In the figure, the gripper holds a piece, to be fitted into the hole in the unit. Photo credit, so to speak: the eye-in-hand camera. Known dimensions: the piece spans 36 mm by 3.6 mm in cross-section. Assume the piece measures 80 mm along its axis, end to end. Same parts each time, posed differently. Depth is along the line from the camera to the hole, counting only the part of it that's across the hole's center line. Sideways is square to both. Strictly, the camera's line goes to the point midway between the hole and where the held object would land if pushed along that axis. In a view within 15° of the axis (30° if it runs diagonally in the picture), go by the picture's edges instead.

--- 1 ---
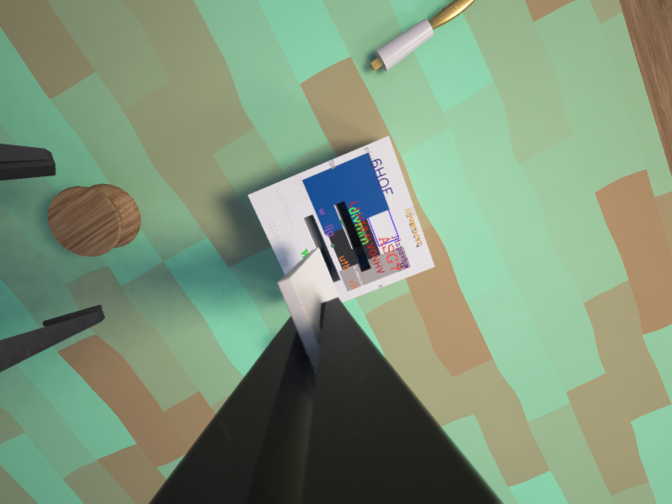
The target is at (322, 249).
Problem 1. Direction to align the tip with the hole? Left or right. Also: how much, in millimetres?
left, 4.3 mm

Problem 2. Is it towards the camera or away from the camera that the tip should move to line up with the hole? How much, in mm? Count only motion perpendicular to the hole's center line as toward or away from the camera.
towards, 11.2 mm

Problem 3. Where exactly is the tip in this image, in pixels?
(329, 284)

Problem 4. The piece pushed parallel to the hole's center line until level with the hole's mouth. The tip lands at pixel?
(329, 270)

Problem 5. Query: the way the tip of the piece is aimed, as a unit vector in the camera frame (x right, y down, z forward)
[0.04, -0.10, 0.99]

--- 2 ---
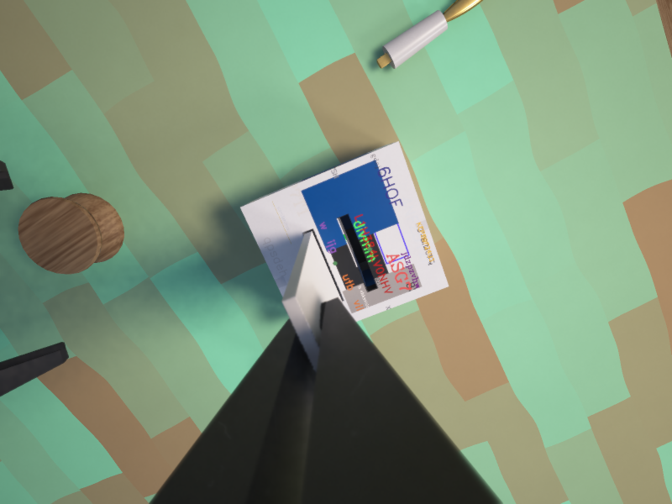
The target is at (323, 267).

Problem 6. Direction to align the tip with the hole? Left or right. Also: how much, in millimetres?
0.0 mm

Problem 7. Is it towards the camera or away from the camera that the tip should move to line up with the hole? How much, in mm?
0.0 mm

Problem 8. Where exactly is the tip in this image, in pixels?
(323, 268)

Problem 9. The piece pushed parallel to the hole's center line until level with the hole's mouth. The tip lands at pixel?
(323, 267)

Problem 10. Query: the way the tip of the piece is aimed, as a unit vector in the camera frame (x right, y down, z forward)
[-0.02, -0.25, 0.97]

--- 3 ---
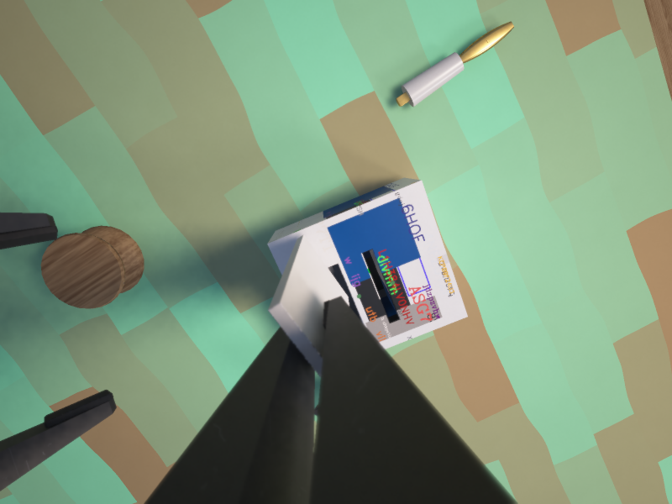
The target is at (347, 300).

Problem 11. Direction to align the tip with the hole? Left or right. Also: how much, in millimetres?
right, 9.0 mm

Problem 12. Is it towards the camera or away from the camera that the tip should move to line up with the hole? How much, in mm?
away, 17.8 mm

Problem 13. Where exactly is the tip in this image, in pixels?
(323, 268)

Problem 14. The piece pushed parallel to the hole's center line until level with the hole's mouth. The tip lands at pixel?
(323, 268)

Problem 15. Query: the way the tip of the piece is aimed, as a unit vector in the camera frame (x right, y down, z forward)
[-0.02, -0.25, 0.97]

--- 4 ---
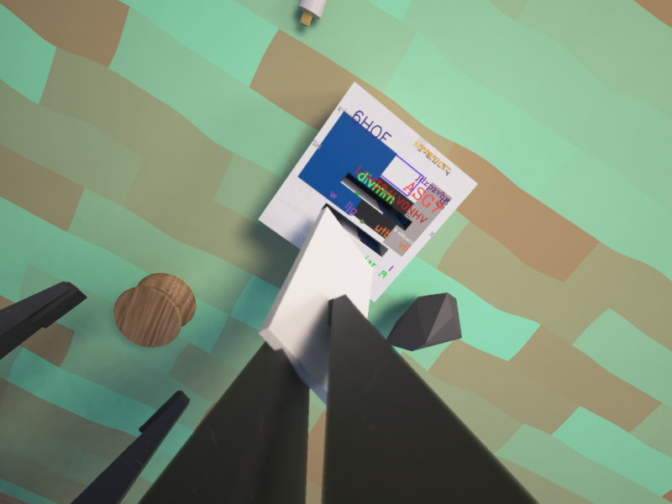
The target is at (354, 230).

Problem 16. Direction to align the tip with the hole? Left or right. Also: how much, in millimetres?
right, 3.2 mm

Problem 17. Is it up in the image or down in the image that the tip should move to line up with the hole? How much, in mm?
up, 1.5 mm

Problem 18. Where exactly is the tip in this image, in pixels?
(347, 240)

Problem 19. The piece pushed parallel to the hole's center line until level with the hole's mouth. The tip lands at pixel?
(347, 233)

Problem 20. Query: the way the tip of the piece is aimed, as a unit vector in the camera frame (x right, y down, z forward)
[0.15, -0.46, 0.87]

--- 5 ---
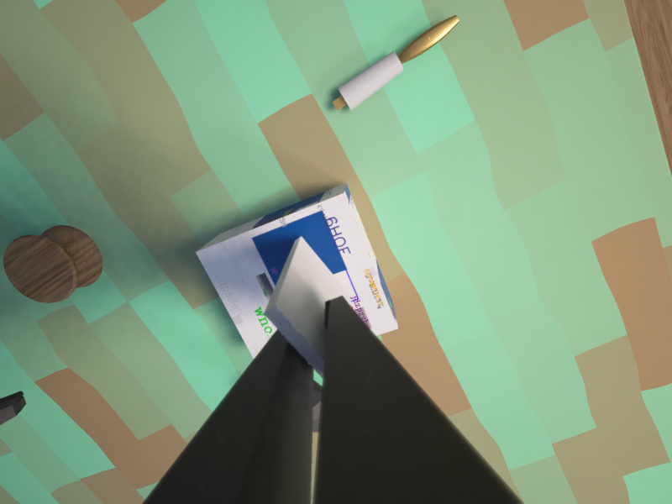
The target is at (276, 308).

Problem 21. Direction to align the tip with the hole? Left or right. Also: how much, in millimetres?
left, 14.1 mm

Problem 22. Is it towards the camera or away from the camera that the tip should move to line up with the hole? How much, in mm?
away, 27.9 mm

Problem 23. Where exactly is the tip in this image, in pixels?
(323, 268)

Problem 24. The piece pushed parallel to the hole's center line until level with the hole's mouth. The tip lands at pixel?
(323, 267)

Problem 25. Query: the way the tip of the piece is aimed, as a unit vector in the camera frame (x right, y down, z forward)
[-0.02, -0.25, 0.97]

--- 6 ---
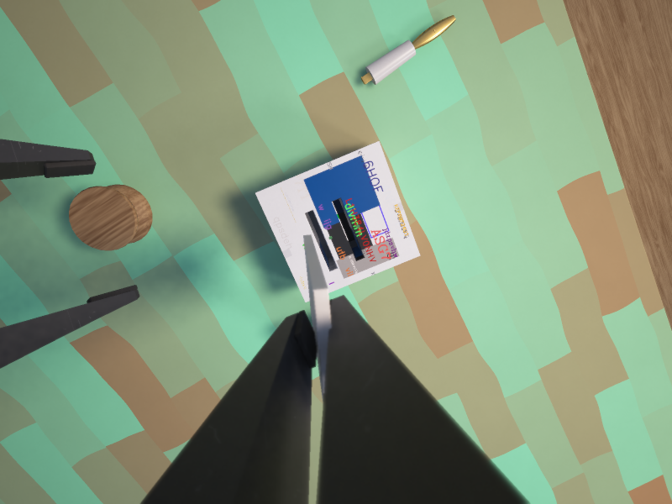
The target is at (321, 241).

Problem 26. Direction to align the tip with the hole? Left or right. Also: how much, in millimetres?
right, 6.0 mm

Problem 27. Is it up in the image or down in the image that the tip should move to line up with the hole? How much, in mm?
up, 5.7 mm

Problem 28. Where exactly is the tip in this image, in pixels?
(310, 273)

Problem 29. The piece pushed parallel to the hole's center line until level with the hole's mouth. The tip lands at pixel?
(311, 251)

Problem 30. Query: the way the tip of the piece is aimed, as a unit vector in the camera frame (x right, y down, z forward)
[-0.12, -0.21, 0.97]

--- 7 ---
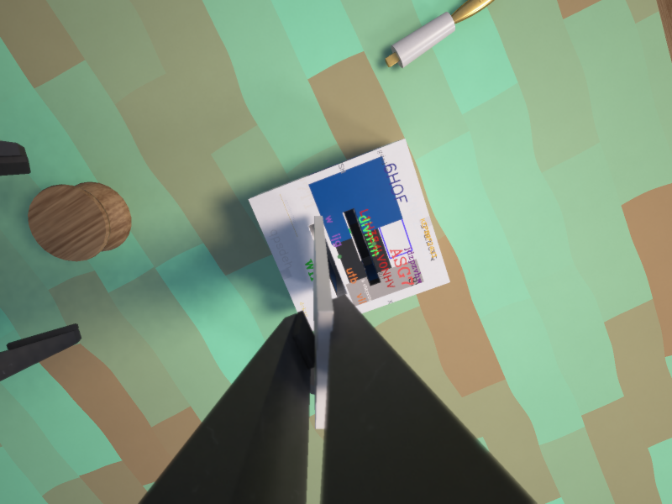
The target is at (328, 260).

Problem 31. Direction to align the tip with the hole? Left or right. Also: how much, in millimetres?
right, 4.8 mm

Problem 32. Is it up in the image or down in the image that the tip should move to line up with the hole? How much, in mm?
down, 4.7 mm

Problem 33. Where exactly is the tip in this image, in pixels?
(317, 253)

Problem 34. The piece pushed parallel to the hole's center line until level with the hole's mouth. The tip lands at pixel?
(317, 251)

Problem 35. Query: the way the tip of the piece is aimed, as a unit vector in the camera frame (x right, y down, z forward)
[-0.07, -0.37, 0.93]

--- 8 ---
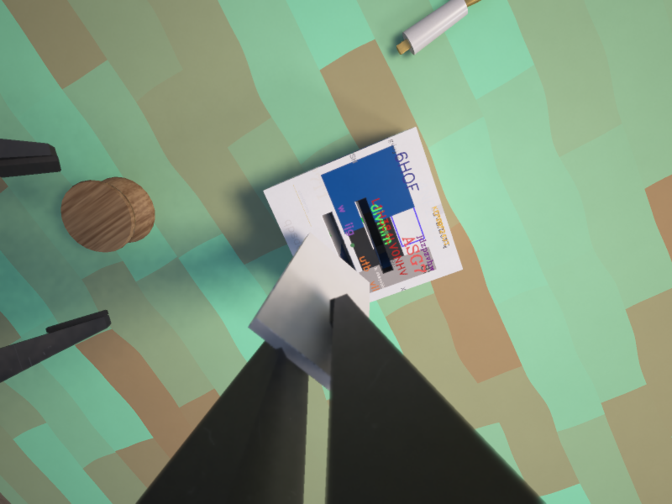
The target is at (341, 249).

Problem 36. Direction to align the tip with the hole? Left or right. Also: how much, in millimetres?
right, 1.2 mm

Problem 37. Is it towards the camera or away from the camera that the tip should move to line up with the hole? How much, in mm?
towards, 2.4 mm

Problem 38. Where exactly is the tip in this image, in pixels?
(337, 260)

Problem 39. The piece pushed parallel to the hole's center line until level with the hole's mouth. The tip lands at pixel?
(338, 253)

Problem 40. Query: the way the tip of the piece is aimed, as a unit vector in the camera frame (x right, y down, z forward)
[0.09, -0.31, 0.95]
